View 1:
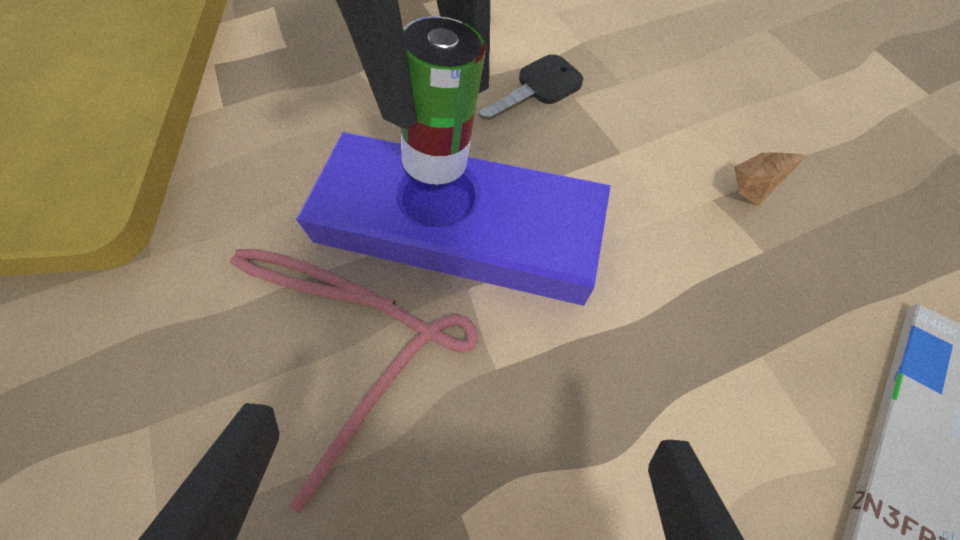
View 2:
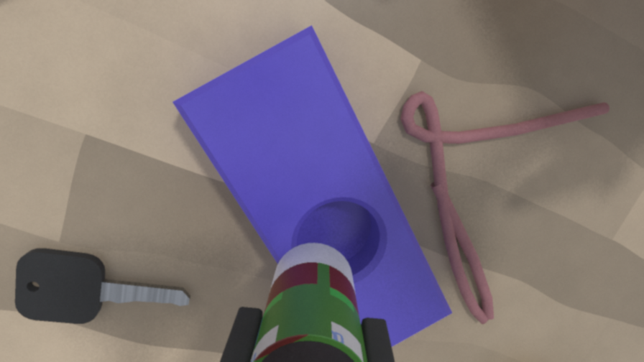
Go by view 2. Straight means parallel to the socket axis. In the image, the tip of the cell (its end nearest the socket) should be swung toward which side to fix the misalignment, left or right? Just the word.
left
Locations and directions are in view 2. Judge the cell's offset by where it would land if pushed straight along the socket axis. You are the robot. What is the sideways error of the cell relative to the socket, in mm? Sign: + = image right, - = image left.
-12.3 mm
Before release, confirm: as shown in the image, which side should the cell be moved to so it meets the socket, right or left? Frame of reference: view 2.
Right
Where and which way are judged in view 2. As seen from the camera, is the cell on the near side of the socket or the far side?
far
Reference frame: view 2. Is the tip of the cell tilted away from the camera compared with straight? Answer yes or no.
yes
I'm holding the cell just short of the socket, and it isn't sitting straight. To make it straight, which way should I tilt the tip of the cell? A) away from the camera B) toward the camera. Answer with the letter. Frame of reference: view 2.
B
